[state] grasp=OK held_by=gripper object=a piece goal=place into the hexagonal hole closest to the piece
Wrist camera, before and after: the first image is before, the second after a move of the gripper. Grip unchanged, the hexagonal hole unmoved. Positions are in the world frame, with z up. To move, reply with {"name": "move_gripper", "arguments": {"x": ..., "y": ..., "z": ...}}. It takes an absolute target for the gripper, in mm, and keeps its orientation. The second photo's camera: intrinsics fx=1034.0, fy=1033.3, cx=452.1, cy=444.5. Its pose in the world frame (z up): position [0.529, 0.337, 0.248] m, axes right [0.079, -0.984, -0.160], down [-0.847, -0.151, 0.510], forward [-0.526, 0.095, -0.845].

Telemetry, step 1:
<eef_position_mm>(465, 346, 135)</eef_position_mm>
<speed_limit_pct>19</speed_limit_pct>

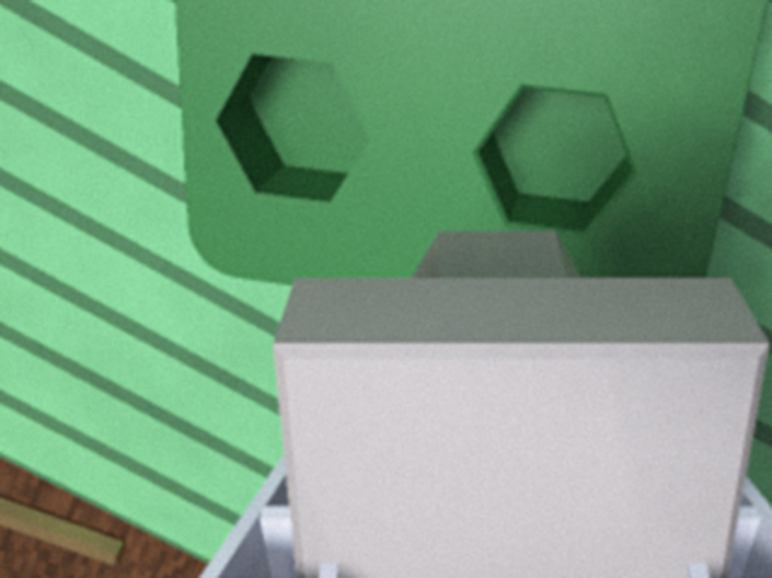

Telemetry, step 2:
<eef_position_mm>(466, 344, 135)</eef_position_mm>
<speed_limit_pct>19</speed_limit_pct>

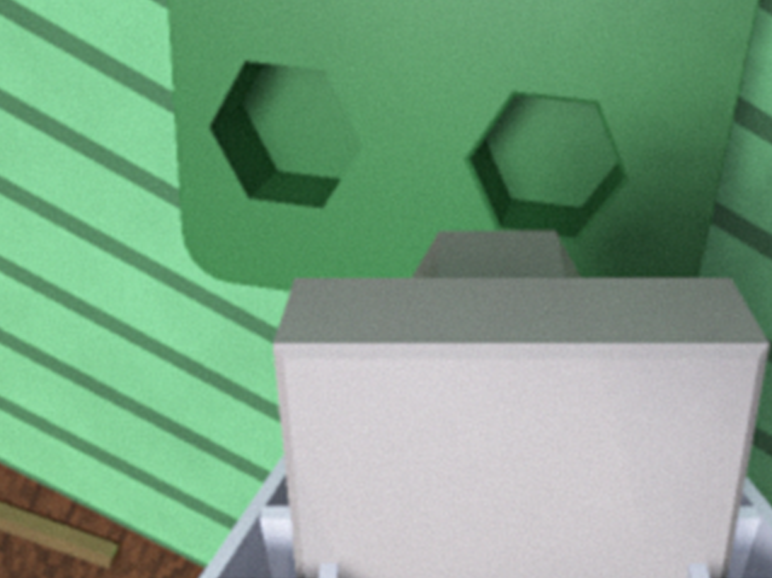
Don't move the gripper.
{"name": "move_gripper", "arguments": {"x": 466, "y": 344, "z": 135}}
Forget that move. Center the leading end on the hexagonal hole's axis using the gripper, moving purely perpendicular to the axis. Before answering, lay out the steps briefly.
Now at (466, 344, 135)
Move by (-5, 0, 0)
x: 466 - 5 = 461
y: 344 + 0 = 344
z: 135 + 0 = 135
Answer: {"name": "move_gripper", "arguments": {"x": 461, "y": 344, "z": 135}}
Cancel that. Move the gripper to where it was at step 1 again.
{"name": "move_gripper", "arguments": {"x": 465, "y": 346, "z": 135}}
